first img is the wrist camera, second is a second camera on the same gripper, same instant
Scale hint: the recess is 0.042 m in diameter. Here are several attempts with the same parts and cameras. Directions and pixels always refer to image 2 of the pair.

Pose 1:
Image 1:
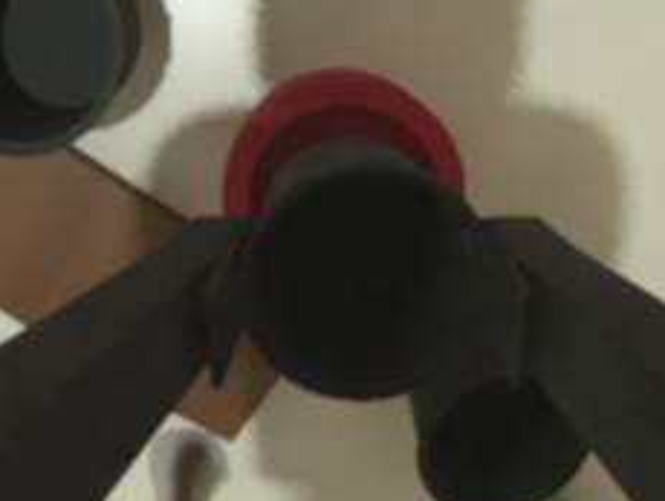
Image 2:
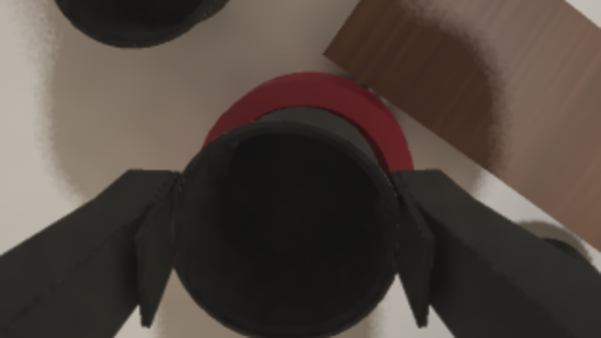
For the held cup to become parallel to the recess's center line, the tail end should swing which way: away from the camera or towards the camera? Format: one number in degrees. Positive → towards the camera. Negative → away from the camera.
0

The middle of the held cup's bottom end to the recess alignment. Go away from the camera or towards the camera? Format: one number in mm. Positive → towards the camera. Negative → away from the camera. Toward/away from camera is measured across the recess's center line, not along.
-2.9

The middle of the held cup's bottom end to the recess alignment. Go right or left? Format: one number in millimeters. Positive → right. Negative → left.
+1.1

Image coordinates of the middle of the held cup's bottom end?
[301, 185]

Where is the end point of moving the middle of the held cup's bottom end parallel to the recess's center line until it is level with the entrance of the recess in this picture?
[303, 179]

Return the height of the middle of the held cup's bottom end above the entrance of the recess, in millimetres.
5.5 mm

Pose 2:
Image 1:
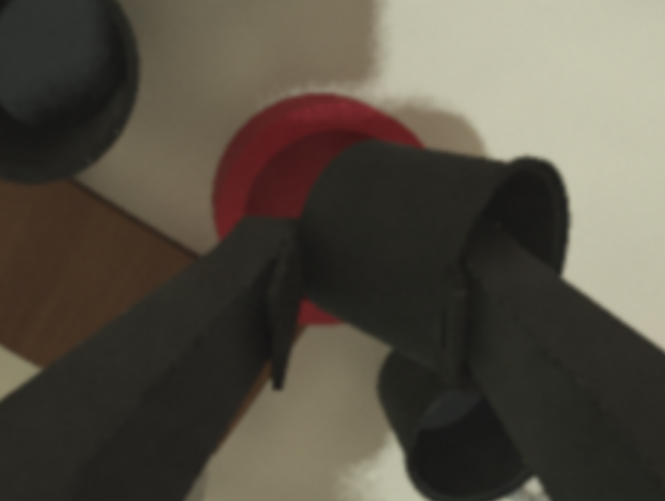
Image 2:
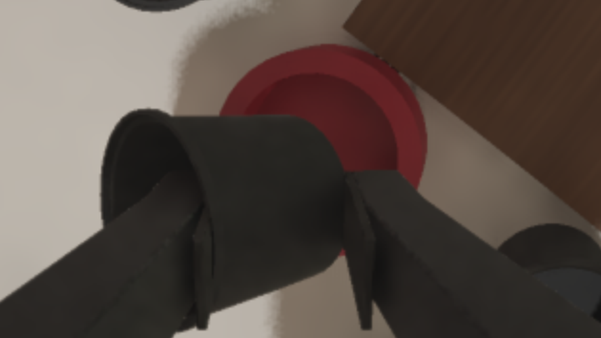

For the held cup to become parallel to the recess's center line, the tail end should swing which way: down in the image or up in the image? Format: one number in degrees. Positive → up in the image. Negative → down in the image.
-3

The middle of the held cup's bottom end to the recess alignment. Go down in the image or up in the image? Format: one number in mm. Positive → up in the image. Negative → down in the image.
+4.4

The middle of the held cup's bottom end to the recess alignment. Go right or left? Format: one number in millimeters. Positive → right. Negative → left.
+0.4

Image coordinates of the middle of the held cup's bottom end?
[290, 196]

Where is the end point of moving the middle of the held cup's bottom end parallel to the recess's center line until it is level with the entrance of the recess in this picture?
[312, 174]

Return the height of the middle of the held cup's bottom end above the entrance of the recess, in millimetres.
20.3 mm

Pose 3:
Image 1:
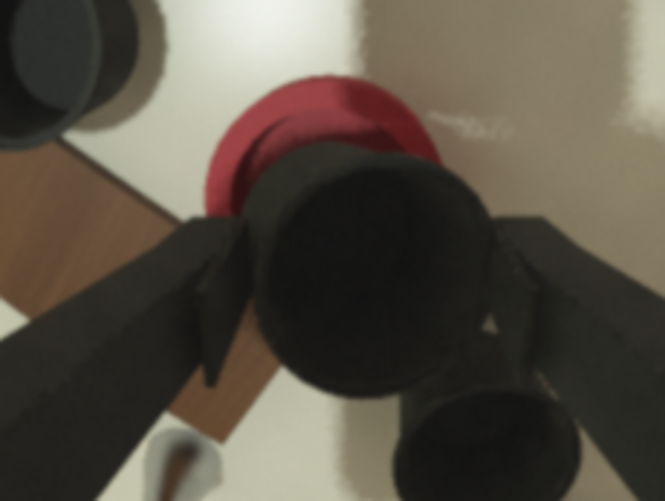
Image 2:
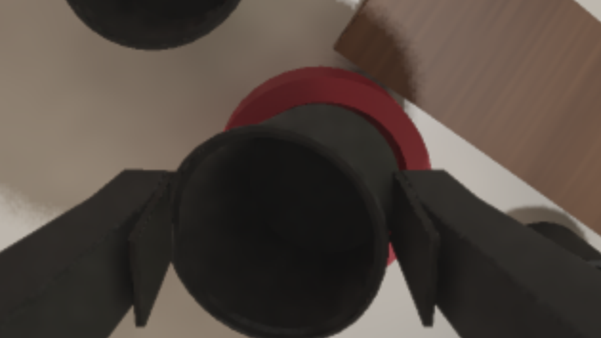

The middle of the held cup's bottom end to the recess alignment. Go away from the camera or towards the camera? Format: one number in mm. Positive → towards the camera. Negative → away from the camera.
-3.5

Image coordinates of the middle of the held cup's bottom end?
[321, 182]

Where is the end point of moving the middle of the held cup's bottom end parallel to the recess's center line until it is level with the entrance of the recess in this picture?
[320, 174]

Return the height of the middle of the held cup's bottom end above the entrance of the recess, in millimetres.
5.8 mm

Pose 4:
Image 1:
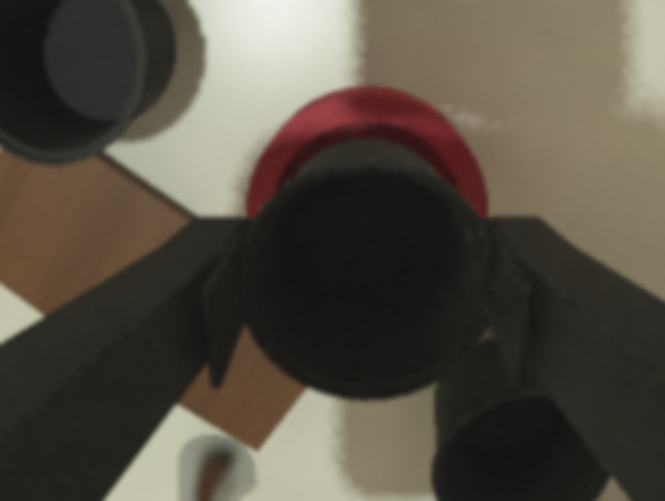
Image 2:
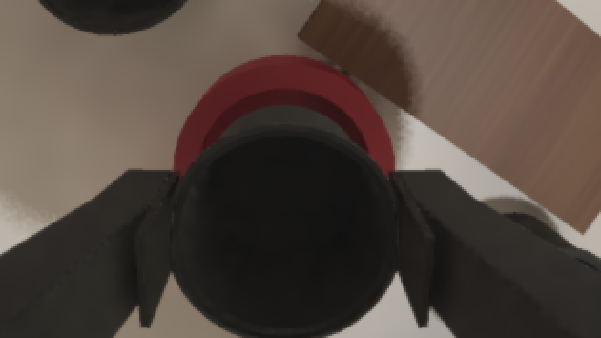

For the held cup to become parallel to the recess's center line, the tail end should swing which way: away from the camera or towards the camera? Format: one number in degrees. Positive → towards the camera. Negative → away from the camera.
0

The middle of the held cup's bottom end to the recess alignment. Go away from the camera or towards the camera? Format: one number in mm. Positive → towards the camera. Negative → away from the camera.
0.0

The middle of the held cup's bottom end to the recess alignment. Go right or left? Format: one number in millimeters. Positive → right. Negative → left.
0.0

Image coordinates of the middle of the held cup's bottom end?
[284, 183]

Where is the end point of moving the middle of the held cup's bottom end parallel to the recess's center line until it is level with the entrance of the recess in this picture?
[284, 175]

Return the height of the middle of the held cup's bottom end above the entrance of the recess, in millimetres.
6.2 mm

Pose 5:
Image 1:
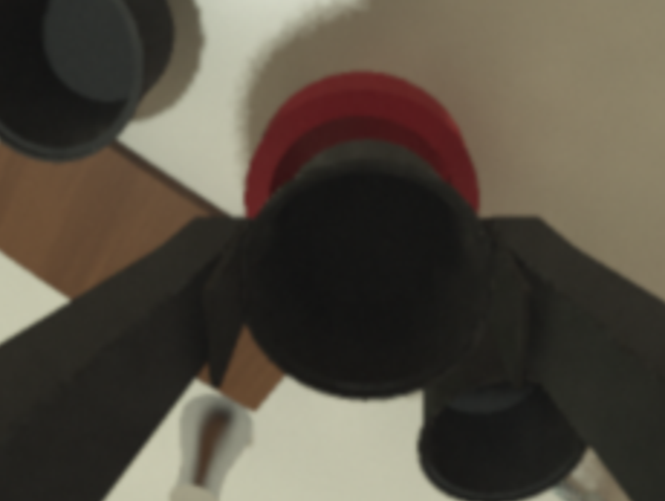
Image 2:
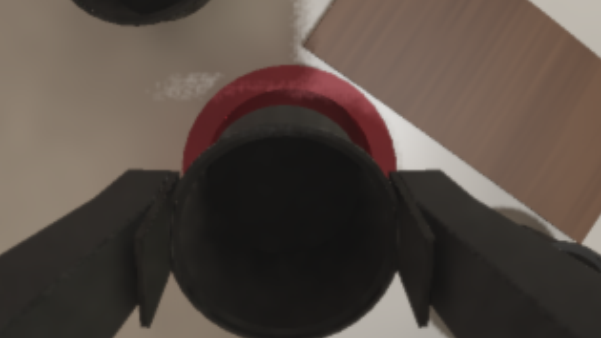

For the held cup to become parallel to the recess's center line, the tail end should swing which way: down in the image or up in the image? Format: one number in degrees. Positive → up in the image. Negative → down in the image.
+7

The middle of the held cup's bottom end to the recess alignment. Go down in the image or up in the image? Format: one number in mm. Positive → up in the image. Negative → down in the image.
+0.4

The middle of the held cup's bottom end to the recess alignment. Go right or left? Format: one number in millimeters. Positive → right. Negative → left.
+1.4

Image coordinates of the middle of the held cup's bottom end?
[284, 183]

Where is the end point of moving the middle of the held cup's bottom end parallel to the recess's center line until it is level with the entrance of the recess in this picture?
[283, 175]

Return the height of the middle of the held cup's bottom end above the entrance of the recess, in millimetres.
11.5 mm
